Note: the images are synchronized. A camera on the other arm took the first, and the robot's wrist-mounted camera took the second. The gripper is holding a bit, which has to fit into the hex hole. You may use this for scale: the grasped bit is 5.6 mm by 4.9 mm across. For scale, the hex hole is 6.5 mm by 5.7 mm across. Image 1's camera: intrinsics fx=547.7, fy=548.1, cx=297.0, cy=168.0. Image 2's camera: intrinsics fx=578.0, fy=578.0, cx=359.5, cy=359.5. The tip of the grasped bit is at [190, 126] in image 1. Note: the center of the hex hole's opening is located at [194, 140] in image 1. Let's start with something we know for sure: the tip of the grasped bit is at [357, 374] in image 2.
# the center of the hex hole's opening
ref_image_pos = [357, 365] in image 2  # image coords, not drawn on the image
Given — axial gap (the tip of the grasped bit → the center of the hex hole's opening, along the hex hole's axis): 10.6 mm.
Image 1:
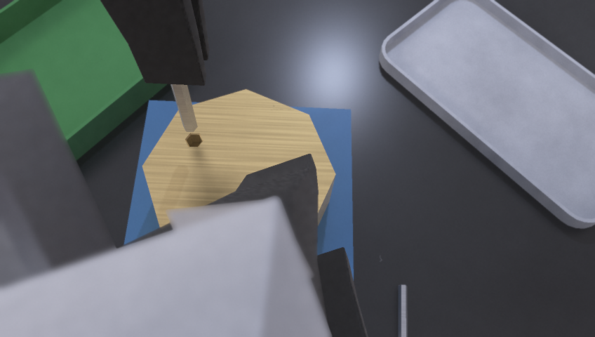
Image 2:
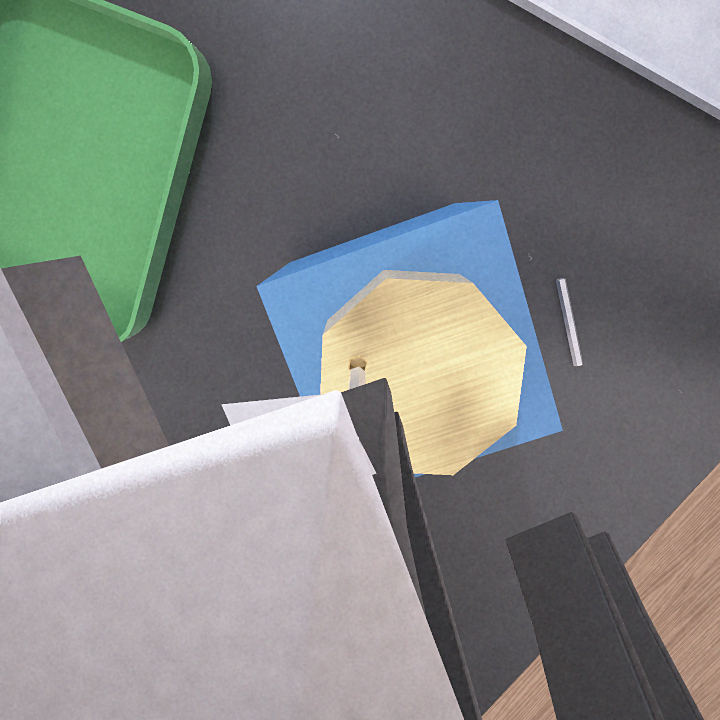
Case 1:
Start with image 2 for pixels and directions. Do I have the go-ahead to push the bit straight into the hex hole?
Yes. It's lined up and straight, so guide it straight in.
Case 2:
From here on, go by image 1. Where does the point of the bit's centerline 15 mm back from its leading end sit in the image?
[184, 106]
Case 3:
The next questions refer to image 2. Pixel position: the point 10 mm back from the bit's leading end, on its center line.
[357, 382]
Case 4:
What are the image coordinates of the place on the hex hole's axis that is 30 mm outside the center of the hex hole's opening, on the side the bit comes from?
[357, 391]
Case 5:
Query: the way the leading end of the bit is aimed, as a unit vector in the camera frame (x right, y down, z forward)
[0.01, -0.25, 0.97]
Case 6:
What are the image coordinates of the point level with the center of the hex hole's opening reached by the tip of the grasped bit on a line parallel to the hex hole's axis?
[357, 365]
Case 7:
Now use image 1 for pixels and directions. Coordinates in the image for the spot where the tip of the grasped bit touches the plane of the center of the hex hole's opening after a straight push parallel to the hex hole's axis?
[194, 140]
